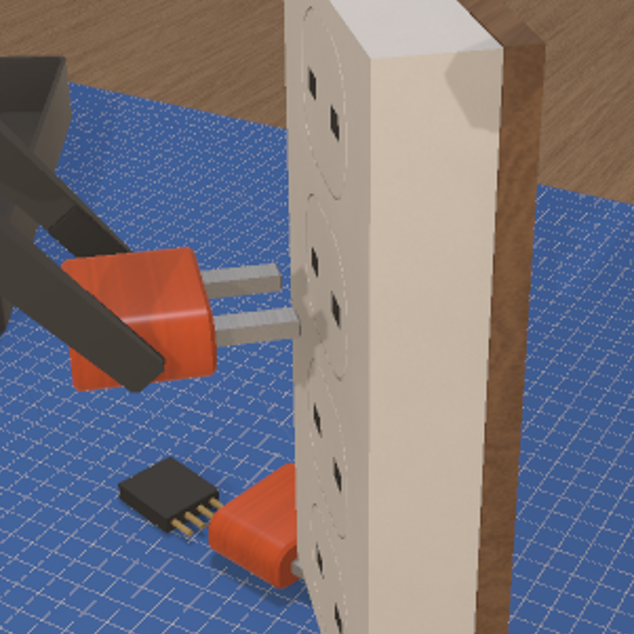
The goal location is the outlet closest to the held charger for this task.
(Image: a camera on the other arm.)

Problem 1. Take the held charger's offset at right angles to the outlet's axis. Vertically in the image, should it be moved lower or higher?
Higher
